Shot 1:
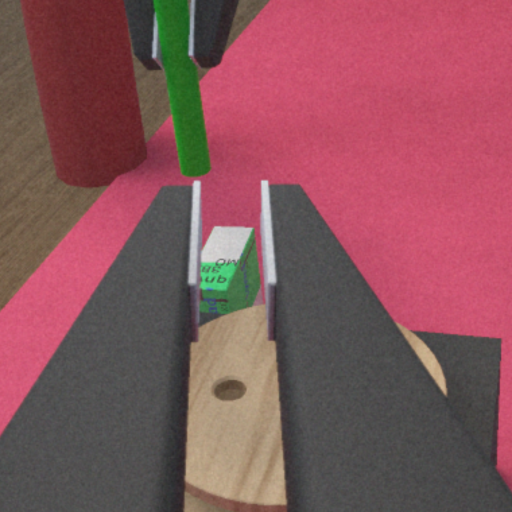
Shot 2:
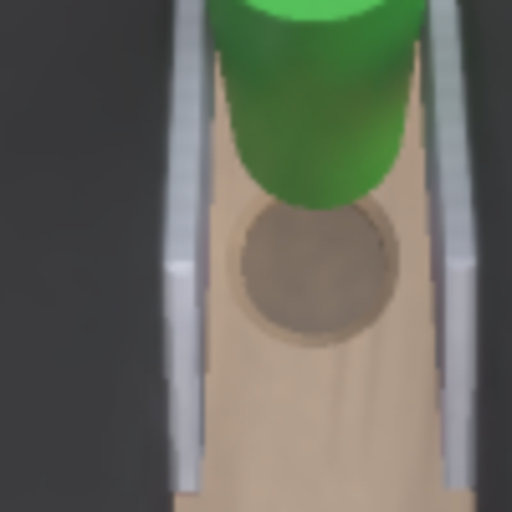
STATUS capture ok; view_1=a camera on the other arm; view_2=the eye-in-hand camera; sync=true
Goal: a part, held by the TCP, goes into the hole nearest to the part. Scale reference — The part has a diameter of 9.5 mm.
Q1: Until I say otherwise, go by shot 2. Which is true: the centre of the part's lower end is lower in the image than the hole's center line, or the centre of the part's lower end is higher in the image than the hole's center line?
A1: Lower
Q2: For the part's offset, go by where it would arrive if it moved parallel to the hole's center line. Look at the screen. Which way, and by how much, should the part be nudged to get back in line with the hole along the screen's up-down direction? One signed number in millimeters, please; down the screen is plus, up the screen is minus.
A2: -0.9 mm
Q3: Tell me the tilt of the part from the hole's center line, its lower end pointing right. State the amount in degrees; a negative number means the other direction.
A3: 0
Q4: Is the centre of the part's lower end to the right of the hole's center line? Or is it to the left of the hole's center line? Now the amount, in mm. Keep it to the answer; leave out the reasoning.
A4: 0.6 mm right
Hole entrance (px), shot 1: (229, 388)
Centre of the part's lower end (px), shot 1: (196, 170)
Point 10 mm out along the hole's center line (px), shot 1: (226, 366)
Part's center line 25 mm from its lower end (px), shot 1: (184, 94)
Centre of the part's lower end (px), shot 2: (318, 124)
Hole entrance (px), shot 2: (312, 260)
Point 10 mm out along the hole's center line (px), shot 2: (312, 247)
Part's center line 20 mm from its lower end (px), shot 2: (317, 70)
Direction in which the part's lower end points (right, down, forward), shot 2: [0.01, 0.15, 0.99]
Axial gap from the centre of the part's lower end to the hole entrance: 86.6 mm
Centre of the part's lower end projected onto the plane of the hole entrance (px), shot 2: (320, 271)
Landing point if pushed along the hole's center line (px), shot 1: (228, 386)
